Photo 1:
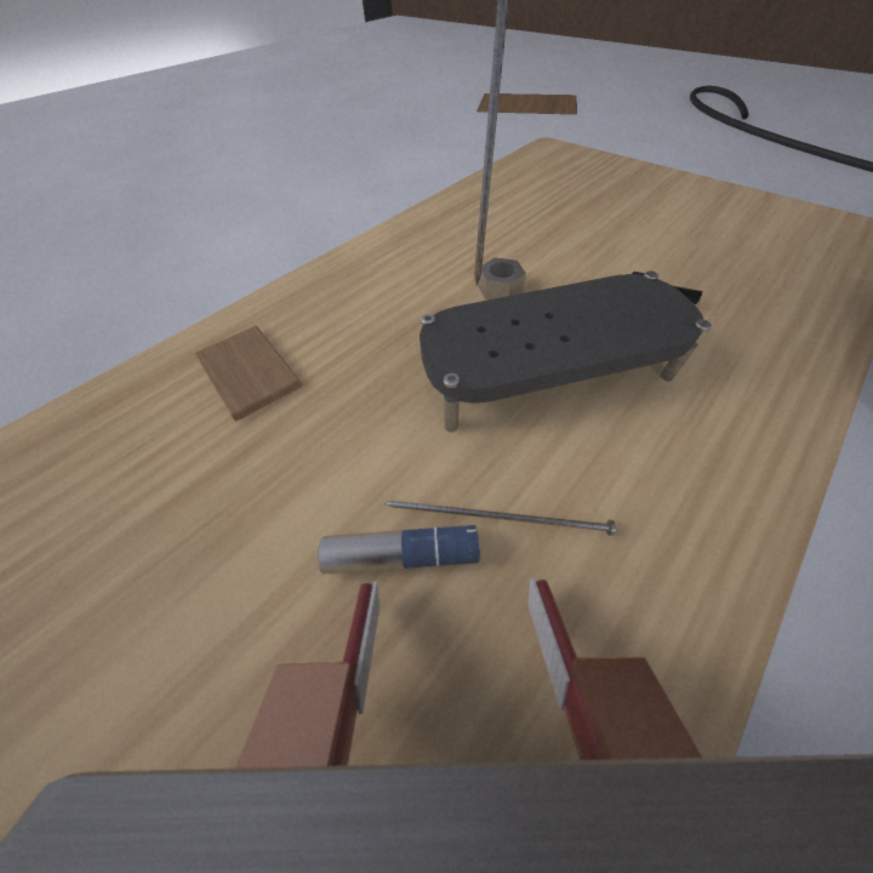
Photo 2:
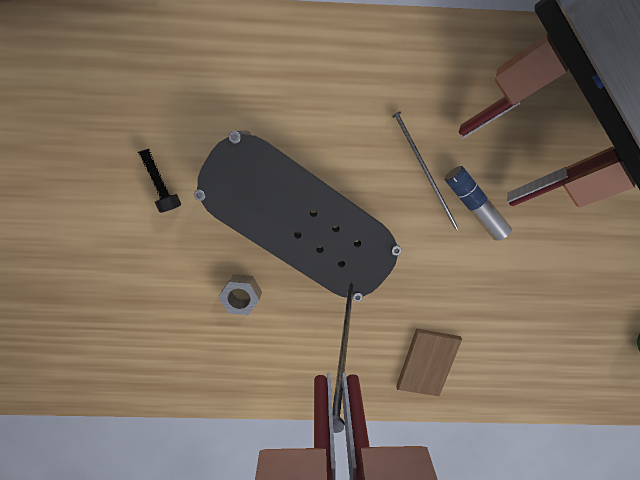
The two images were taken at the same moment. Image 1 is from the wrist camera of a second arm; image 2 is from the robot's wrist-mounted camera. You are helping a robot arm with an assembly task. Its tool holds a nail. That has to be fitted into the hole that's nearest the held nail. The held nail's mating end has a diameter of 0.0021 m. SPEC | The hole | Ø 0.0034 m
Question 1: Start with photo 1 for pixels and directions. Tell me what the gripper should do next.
Swing the nail's rear end 10° toward the viewer, pivoting on its tip. Shift the nail 0.26 cm to the right and 0.20 cm away from the viewer. Then guide it straight in.
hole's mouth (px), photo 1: (481,329)
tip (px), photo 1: (476,285)
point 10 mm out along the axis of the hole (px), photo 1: (483,304)
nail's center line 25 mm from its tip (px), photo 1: (485,188)
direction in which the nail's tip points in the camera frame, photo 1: [-0.01, 0.69, 0.72]
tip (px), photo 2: (351,282)
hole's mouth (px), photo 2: (341,264)
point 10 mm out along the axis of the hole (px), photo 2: (343,272)
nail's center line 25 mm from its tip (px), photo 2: (347,317)
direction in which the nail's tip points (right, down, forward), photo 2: [0.14, -0.39, 0.91]
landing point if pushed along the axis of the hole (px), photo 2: (347,266)
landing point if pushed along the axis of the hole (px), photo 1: (473,332)
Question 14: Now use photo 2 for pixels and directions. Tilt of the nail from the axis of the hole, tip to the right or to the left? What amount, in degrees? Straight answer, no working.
right, 10°
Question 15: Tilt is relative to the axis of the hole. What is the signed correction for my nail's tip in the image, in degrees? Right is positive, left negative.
-10°
